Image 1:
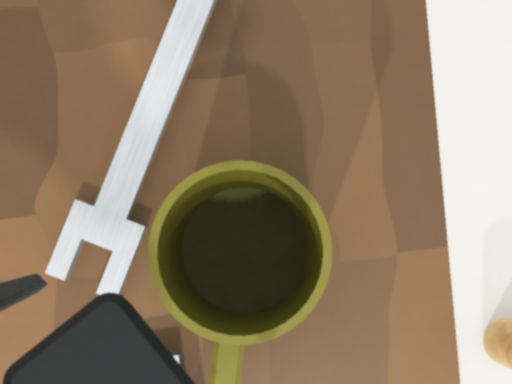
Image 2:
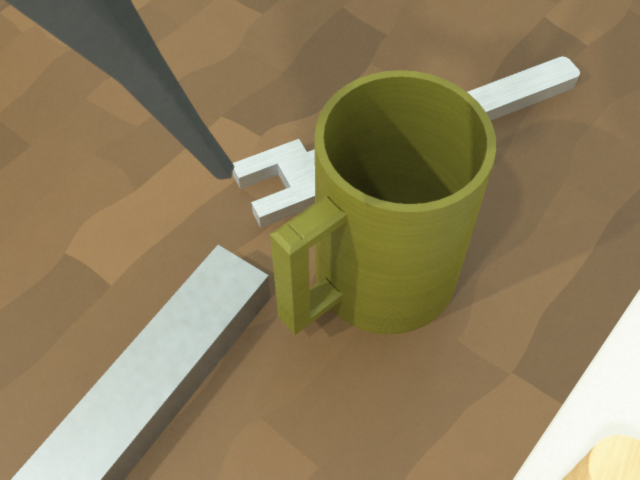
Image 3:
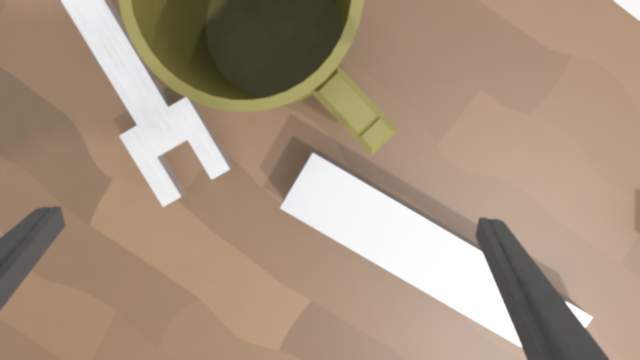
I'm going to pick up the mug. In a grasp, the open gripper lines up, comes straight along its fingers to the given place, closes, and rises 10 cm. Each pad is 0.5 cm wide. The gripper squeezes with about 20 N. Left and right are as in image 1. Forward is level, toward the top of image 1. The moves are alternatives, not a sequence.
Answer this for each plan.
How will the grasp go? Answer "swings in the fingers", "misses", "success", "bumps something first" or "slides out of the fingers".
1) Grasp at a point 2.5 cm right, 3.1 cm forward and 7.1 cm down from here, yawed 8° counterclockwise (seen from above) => success
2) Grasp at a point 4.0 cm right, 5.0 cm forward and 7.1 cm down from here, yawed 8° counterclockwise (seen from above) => success
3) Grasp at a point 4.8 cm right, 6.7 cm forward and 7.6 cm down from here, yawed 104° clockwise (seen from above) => bumps something first
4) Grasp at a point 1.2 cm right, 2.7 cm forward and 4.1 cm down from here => misses
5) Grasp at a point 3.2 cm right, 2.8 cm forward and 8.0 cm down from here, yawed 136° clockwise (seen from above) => success
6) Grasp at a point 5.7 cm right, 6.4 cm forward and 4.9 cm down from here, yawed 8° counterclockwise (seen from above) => slides out of the fingers
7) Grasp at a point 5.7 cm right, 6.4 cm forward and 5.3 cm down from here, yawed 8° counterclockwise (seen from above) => slides out of the fingers
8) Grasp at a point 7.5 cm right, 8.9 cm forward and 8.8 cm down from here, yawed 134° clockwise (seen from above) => misses
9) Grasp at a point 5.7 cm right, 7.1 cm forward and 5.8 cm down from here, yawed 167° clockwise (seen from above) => slides out of the fingers
